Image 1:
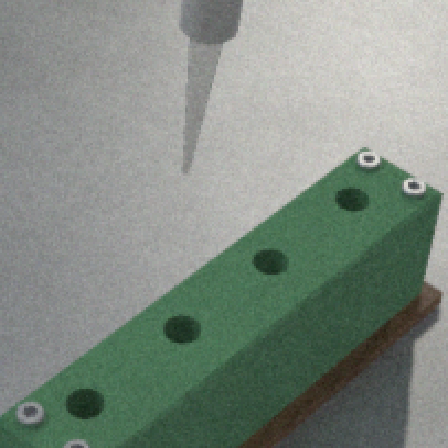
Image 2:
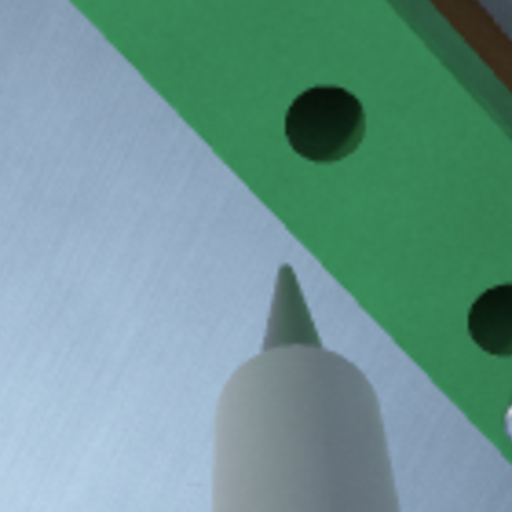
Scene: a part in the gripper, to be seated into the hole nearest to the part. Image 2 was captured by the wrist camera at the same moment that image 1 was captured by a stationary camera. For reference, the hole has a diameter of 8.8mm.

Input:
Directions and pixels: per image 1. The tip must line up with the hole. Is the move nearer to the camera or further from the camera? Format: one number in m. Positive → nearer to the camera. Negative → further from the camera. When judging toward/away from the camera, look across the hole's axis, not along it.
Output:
0.0063

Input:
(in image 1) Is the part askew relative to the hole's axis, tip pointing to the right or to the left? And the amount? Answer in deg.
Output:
left, 5°

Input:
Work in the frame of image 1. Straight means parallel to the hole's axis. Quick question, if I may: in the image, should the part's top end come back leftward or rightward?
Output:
It should come back 5° leftward.

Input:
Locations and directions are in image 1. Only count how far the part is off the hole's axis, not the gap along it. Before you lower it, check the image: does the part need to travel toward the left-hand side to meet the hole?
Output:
No

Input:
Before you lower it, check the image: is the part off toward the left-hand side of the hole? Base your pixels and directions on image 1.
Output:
Yes

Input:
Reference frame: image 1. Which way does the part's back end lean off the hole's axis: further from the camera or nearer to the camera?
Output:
further
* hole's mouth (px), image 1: (182, 329)
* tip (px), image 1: (185, 172)
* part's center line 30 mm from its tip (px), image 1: (203, 57)
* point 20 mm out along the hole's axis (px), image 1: (185, 269)
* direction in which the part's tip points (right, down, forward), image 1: [-0.10, 0.70, 0.71]
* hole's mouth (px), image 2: (325, 124)
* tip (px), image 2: (285, 271)
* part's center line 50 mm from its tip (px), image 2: (303, 493)
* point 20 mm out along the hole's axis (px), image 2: (339, 184)
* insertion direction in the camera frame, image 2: [0.03, -0.37, 0.93]
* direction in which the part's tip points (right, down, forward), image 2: [0.06, -0.29, 0.96]
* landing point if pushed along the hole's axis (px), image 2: (265, 127)
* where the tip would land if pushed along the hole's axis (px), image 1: (179, 309)

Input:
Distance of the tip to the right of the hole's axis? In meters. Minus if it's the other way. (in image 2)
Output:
-0.0063

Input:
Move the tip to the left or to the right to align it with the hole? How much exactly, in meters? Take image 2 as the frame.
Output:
right, 0.0063 m
